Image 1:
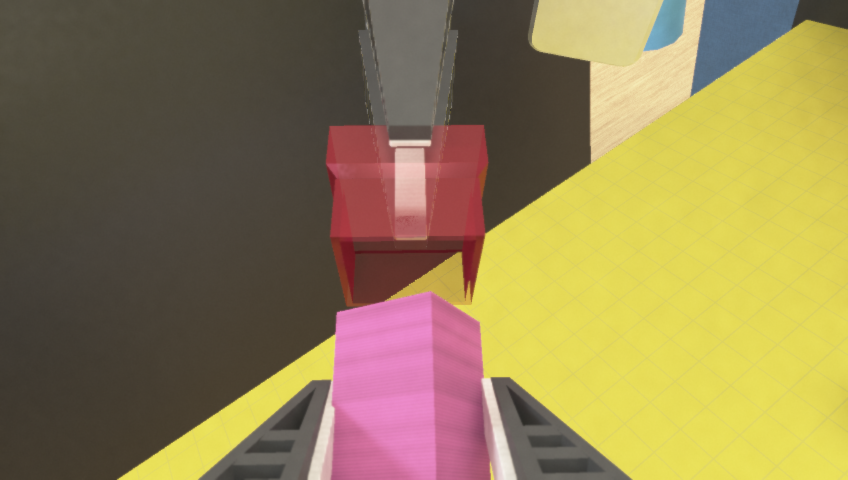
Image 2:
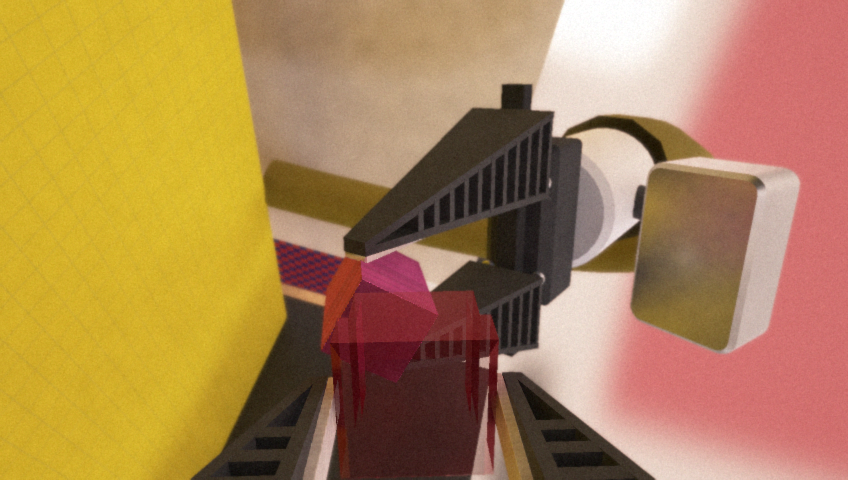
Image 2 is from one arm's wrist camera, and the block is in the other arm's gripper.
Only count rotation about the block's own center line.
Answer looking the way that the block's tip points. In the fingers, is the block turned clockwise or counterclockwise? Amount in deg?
counterclockwise, 31°

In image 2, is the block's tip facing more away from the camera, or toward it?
toward

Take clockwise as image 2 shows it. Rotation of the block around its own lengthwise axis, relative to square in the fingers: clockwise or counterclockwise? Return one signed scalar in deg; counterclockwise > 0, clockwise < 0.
-31

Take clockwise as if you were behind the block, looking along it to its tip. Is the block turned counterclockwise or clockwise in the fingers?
counterclockwise

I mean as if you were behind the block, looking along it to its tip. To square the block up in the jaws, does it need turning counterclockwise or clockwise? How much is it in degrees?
clockwise, 31°
